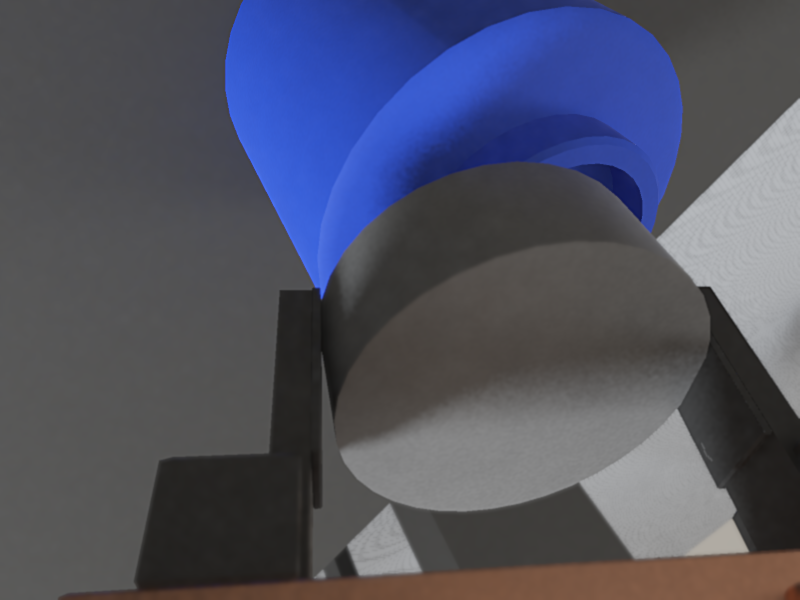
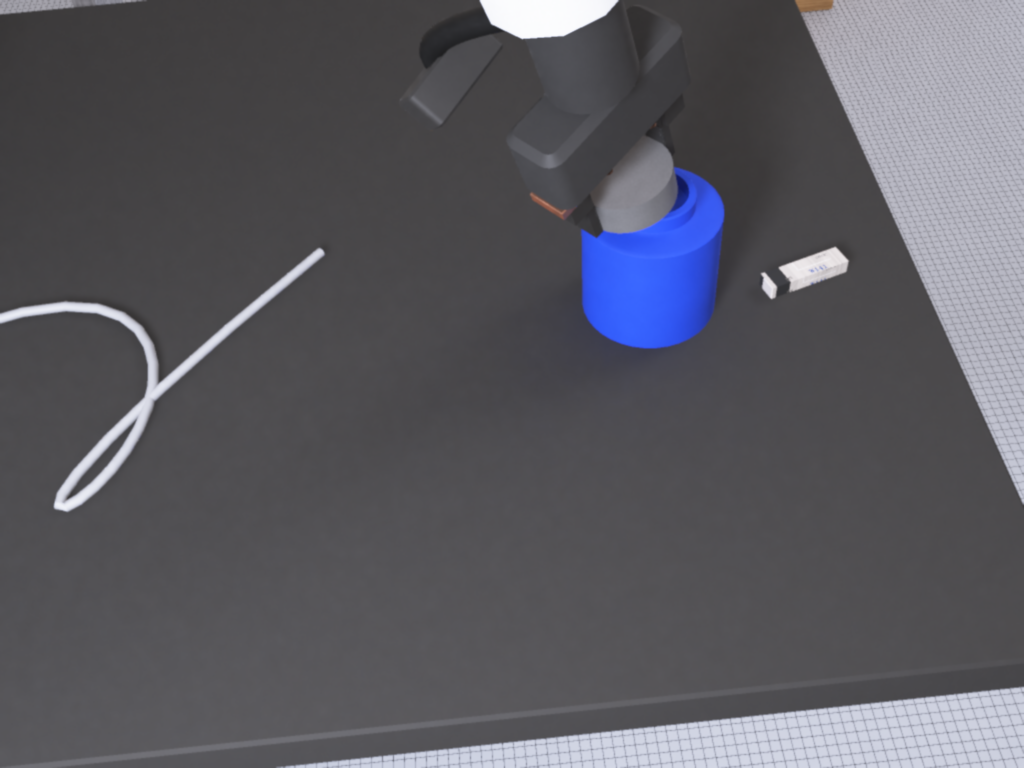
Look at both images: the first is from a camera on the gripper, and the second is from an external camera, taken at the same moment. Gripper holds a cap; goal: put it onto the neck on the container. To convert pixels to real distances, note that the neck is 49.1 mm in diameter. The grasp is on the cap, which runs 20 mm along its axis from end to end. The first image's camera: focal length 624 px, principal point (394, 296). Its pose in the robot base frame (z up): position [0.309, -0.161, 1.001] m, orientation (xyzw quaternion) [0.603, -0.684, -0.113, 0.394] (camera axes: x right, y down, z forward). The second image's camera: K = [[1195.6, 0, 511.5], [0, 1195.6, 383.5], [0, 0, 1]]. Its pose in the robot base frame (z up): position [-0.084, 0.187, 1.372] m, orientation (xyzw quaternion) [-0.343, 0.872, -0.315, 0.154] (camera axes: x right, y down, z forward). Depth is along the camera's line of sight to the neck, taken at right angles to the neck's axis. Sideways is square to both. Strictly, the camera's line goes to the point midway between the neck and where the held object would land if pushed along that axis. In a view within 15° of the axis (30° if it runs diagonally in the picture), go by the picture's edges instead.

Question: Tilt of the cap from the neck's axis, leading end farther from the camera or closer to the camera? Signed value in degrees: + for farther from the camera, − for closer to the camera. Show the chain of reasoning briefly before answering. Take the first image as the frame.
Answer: Leading end at (483, 310)
10 mm back along its center line: (503, 353)
If it were straight, that would be at (515, 352)
The difference has a component of 6.1 px closer to the camera
At about 3.53 px/mm, that's 6.1 / 3.53 = 1.7 mm
Its tail end leans asin(1.7 / 10) = 10° that way, so its leading end points farther from the camera
Answer: 10
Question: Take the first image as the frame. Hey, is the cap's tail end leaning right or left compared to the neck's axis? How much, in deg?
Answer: left, 8°
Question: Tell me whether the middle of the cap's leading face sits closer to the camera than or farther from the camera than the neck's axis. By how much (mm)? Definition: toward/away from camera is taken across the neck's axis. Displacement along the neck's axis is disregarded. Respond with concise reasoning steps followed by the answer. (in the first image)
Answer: The first image: leading end at (483, 310), neck at (550, 261)
The second image: leading end at (628, 195), neck at (653, 191)
Let g be the gap along the axis, d the offset away from the first image's camera, and s the offset to the right in the first image
s ≈ -14.2 mm
In the first image it looks -1.5 mm out along the axis: 0.82 g + 0.58 d + 0.04 s = -1.5
In the second image it looks -13.3 mm across the axis (right is positive): 1.0 d = -13.3
Solving: g = 8.3 mm, d = -13.3 mm
Answer: closer, 13.3 mm
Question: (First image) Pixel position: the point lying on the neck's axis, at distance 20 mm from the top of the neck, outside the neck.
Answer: (620, 334)
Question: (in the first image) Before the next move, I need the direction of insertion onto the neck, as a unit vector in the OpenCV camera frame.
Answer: [-0.40, -0.63, 0.66]
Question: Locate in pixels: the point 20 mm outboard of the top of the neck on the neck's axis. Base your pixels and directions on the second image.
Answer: (654, 163)
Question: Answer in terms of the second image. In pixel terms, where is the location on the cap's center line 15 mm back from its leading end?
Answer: (624, 177)
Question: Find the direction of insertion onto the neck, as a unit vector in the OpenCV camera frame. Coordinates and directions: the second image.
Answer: [0.05, 0.65, 0.75]
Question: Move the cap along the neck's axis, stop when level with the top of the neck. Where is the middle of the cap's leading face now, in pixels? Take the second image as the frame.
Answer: (628, 207)
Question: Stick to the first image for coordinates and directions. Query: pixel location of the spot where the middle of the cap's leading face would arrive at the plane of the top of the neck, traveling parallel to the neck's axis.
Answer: (459, 279)
